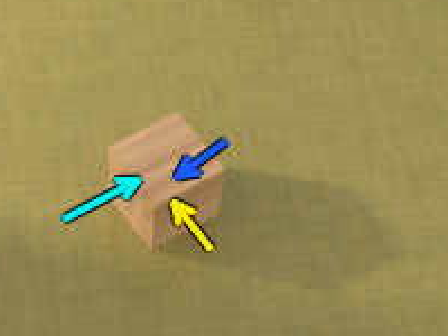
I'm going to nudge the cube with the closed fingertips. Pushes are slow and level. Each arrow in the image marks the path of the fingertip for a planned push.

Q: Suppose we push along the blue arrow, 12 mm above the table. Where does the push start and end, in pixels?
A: From [223, 142] to [178, 176]

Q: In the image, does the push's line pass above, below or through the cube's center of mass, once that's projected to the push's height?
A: Through it

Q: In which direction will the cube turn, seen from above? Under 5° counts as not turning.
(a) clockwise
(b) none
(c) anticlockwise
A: b
